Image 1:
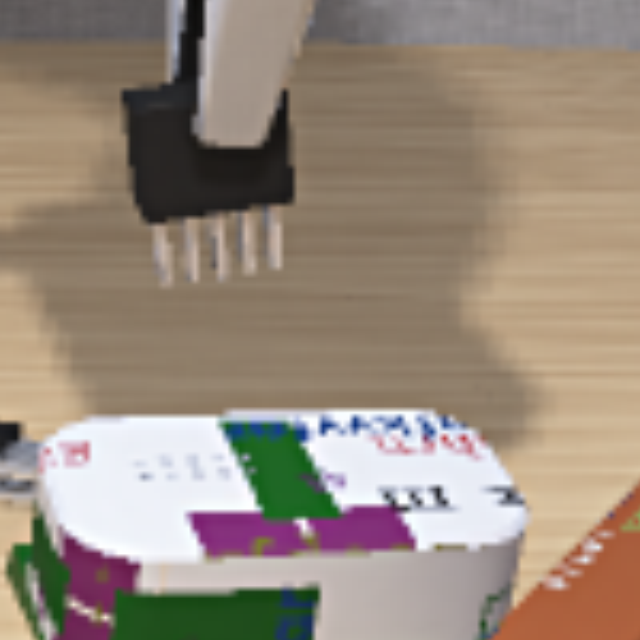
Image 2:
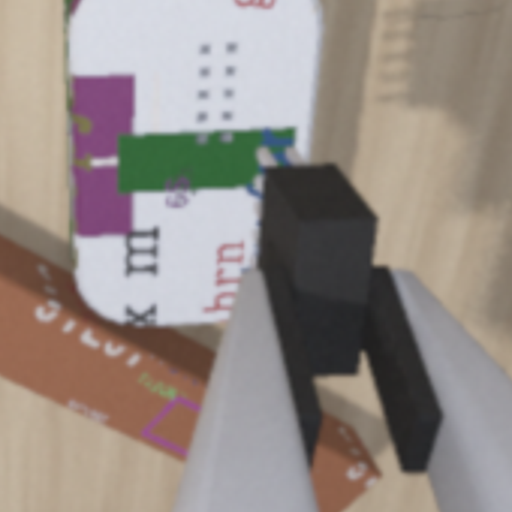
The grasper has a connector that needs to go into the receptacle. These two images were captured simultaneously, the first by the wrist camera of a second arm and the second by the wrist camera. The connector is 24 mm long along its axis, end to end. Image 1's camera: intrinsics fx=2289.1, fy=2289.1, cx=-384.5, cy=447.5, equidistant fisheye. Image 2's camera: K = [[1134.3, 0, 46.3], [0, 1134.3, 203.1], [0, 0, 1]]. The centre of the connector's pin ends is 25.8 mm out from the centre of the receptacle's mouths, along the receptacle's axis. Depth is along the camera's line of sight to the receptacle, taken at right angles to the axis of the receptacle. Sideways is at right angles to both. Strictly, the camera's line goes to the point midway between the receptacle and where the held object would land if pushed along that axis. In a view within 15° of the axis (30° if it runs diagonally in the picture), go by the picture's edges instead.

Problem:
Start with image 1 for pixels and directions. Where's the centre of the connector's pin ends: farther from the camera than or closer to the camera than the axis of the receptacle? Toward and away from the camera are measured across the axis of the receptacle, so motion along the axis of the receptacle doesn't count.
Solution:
Farther
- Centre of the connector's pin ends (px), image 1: [219, 270]
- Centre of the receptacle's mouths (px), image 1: [195, 466]
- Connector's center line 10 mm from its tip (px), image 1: [213, 194]
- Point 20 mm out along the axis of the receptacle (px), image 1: [210, 323]
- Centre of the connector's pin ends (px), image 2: [271, 205]
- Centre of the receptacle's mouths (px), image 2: [216, 95]
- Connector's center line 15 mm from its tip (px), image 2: [307, 263]
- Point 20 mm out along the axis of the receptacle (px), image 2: [240, 171]
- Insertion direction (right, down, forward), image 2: [-0.02, -0.56, 0.83]
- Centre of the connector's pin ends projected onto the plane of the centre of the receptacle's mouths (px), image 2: [236, 102]
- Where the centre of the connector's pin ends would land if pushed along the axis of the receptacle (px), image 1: [200, 454]
